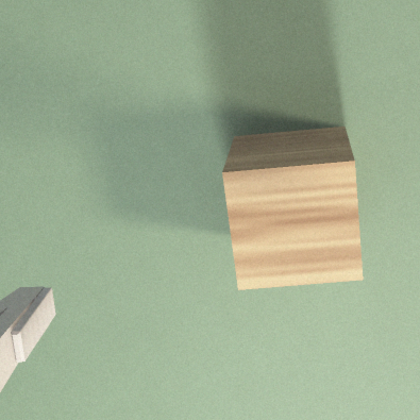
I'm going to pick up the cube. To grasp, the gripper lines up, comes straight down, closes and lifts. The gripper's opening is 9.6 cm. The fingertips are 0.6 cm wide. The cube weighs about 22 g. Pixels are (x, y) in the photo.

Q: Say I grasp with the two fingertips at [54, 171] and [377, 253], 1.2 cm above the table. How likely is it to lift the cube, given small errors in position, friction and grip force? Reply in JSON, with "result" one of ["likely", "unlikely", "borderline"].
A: {"result": "borderline"}
